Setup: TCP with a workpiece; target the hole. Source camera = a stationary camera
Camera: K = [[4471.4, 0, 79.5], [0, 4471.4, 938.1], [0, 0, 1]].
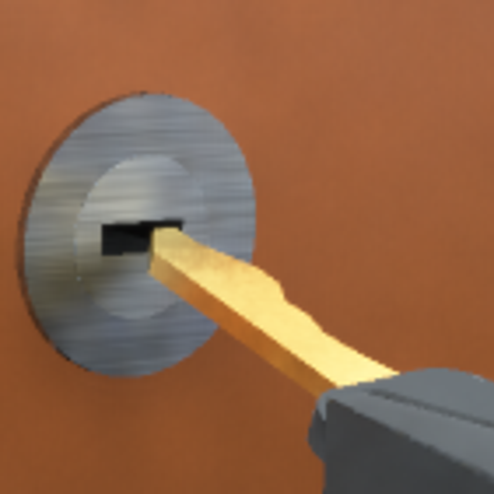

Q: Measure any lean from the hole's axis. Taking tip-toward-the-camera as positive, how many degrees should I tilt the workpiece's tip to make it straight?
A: -14 degrees
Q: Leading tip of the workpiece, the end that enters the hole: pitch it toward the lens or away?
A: Away
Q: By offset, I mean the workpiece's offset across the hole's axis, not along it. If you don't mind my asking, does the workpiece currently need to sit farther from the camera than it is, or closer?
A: closer
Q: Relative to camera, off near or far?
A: Far
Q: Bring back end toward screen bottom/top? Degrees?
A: Toward screen top, 15°
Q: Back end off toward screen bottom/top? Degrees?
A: Toward screen bottom, 15°
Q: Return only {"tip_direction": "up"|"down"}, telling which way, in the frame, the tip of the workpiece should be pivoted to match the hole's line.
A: {"tip_direction": "down"}
